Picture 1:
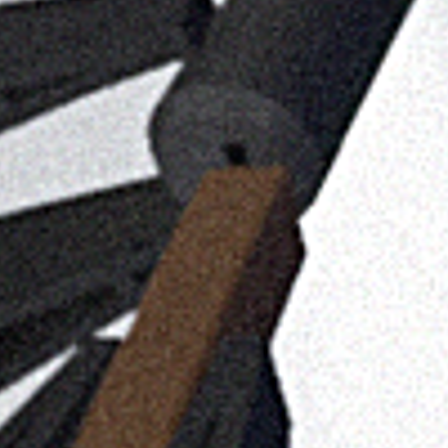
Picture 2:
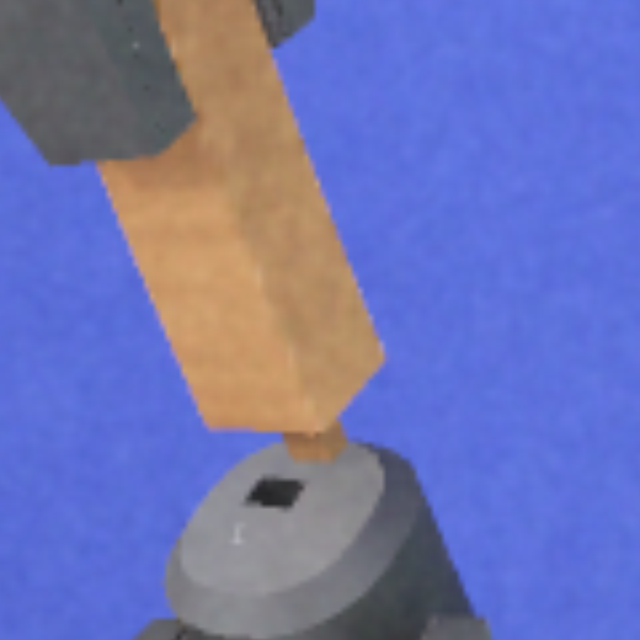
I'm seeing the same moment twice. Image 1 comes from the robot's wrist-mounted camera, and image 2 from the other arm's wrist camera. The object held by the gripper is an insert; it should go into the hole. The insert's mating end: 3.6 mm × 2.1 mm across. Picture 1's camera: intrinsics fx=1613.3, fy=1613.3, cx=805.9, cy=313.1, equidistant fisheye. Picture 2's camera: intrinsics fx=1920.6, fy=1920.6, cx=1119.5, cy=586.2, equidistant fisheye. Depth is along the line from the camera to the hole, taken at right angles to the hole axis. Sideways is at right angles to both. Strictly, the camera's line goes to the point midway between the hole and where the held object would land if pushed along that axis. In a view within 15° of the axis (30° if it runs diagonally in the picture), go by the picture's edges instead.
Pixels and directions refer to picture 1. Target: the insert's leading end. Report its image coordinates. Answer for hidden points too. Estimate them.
(271, 184)
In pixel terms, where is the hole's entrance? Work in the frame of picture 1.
(237, 160)
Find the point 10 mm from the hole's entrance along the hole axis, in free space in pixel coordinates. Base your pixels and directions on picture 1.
(201, 228)
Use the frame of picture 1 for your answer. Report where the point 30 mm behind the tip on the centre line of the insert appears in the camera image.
(178, 394)
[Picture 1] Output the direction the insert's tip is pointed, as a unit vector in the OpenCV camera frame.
[0.01, -0.63, 0.77]
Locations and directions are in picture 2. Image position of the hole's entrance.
(275, 492)
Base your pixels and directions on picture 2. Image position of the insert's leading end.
(321, 452)
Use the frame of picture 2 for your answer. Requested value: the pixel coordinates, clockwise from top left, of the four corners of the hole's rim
(262, 476), (307, 482), (289, 509), (243, 502)
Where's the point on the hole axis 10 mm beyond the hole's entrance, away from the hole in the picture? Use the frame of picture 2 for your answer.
(223, 379)
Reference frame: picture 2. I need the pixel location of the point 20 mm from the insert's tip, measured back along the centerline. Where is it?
(216, 196)
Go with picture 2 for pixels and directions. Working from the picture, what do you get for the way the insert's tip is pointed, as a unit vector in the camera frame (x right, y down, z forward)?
[0.11, 0.75, 0.65]
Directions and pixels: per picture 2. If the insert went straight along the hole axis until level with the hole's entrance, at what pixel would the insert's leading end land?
(325, 461)
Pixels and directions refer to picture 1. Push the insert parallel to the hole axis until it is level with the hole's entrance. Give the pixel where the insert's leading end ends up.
(274, 178)
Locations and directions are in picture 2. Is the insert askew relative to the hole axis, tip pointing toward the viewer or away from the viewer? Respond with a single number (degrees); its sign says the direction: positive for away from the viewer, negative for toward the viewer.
-7
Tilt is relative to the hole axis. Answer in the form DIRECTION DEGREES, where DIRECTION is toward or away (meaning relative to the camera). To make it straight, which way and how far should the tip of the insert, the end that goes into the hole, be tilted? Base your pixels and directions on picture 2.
away 7
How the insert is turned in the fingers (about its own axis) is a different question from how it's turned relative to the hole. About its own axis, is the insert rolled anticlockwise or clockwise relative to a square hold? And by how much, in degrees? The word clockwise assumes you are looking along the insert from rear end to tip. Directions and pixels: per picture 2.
Hard to tell from this view: somewhere between 29° clockwise and 10° anticlockwise. A closer look or another angle would help.
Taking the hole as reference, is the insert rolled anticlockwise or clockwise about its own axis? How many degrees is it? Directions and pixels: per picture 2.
Can't tell exactly from this view: somewhere between 21° clockwise and 18° anticlockwise. A closer look or another angle would help.
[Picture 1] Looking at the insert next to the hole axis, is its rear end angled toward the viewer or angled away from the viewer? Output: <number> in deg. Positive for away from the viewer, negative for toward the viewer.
-7
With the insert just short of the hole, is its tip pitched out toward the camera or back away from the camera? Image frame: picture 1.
Back away from the camera
